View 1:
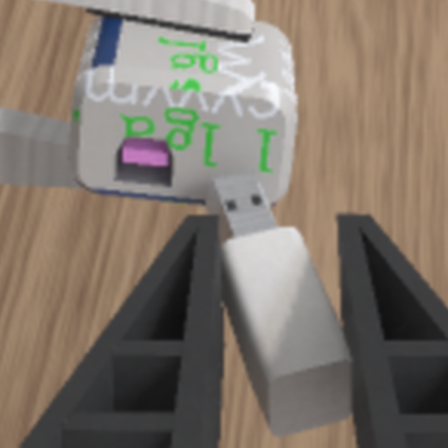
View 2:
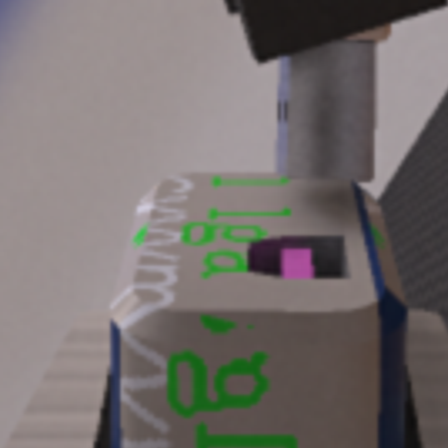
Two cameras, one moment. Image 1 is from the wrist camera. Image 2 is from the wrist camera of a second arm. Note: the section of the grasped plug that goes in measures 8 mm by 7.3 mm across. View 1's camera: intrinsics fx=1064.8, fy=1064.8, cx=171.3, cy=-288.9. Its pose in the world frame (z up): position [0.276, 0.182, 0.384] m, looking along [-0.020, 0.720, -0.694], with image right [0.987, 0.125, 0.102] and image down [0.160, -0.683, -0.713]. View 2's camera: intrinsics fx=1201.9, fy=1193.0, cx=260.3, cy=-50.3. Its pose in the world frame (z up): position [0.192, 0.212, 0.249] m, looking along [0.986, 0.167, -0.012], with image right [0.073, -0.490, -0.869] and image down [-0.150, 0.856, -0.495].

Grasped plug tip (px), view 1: (233, 194)
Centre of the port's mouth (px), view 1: (144, 161)
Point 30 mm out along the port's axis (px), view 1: (122, 334)
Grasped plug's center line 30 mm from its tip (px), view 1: (306, 382)
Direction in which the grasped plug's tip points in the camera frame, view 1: [-0.22, -0.29, 0.93]
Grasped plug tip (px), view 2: (322, 178)
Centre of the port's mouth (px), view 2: (297, 256)
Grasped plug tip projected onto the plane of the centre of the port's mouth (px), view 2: (321, 197)
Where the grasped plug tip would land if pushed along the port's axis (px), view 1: (233, 186)
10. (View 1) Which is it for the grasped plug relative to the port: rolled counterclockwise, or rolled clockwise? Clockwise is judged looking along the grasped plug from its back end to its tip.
Counterclockwise
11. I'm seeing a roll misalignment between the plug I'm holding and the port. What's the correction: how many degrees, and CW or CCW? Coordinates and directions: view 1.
8° CW
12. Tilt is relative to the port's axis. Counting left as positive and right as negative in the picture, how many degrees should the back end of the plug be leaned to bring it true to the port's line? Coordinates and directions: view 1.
17°
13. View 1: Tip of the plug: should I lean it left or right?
Right.
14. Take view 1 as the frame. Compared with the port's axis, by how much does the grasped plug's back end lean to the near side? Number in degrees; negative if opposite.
-2
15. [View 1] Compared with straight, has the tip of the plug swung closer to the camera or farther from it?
closer
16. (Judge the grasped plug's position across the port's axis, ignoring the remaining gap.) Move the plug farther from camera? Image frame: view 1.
No
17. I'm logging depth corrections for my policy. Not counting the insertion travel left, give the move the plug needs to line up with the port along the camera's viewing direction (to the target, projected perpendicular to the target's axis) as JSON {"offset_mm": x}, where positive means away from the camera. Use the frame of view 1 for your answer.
{"offset_mm": -3}
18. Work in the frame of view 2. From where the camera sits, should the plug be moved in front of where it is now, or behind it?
in front
